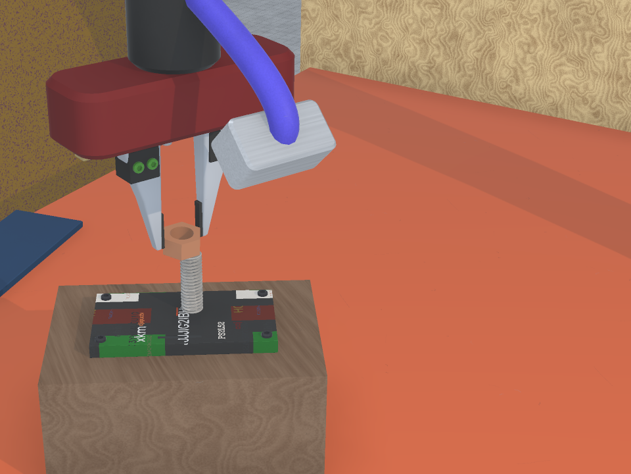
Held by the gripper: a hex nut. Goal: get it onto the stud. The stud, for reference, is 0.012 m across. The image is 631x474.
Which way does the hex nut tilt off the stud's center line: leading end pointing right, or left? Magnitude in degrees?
2 degrees left
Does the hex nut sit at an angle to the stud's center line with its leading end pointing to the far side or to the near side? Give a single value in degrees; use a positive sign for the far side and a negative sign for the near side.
7
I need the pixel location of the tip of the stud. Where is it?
(190, 253)
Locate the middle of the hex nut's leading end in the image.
(181, 249)
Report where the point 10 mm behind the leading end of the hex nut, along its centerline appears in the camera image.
(181, 233)
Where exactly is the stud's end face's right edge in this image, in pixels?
(201, 253)
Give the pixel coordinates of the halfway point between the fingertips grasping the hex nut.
(180, 241)
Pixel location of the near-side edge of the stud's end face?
(190, 258)
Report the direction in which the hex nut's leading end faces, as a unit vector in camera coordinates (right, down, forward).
[-0.08, 0.83, 0.55]
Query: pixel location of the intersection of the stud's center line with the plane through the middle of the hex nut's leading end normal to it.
(190, 248)
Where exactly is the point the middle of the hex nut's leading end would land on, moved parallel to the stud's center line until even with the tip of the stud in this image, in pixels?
(181, 253)
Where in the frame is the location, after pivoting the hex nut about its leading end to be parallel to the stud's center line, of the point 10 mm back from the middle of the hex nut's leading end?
(180, 232)
